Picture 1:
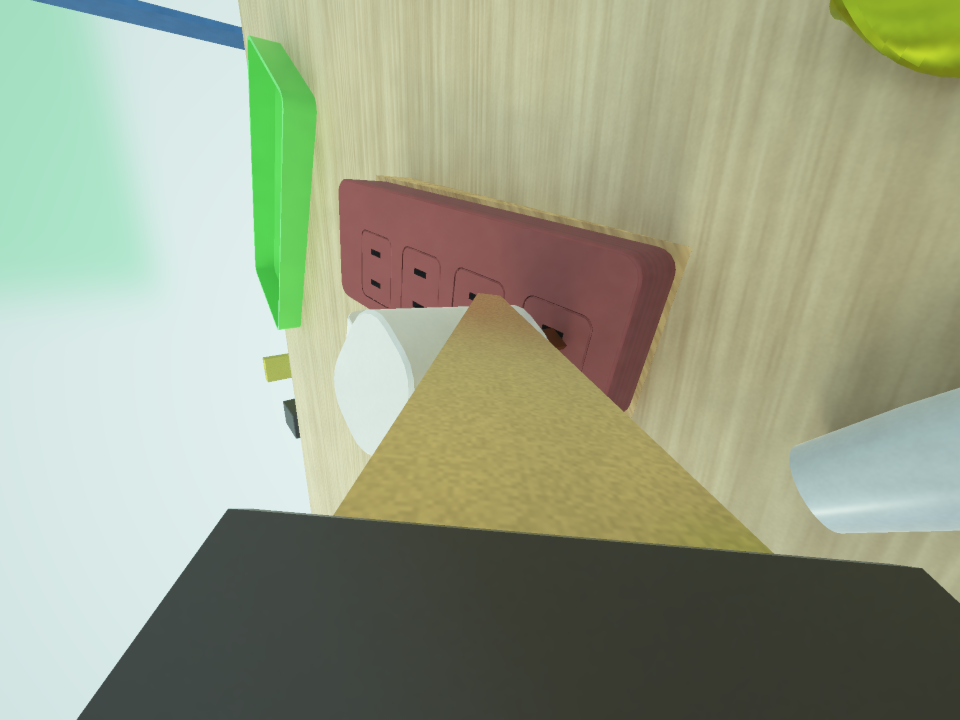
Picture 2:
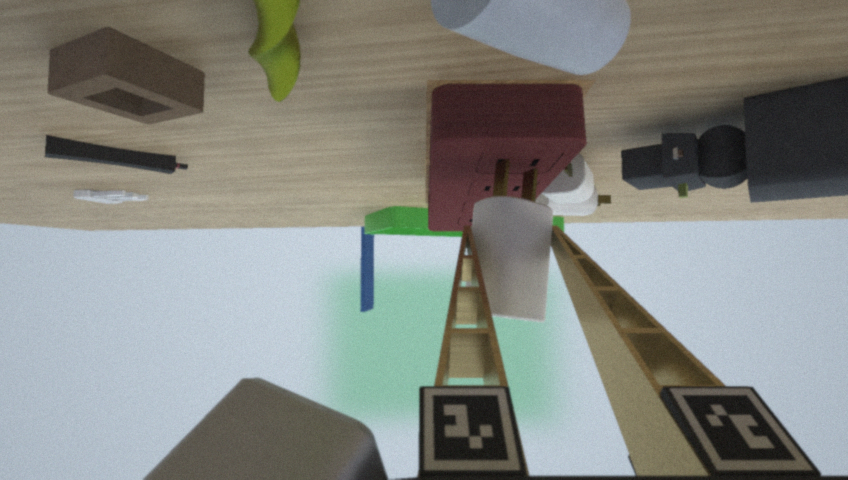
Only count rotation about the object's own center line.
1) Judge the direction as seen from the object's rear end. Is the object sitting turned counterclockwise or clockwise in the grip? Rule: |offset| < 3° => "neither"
clockwise
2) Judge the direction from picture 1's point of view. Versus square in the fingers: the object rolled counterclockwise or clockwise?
clockwise
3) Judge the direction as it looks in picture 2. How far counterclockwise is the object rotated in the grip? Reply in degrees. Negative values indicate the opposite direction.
-26.3
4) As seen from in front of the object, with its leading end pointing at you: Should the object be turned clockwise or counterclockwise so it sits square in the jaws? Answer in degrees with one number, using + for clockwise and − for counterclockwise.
+26.3
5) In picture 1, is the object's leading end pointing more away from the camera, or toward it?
away
